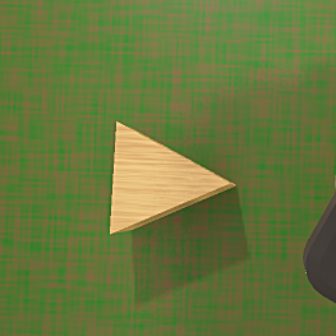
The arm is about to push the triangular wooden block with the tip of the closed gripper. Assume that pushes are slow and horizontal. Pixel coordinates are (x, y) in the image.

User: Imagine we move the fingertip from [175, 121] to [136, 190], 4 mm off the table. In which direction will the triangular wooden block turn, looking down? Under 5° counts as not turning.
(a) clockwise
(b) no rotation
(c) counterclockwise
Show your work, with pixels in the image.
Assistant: In the image, it goes mostly down.
The center of mass is at [160, 180]. Projected to the push's height, it's at [167, 181].
The push's line passes left of the center of mass.
Pushing down, left of the center of mass, turns it counterclockwise.
Answer: c
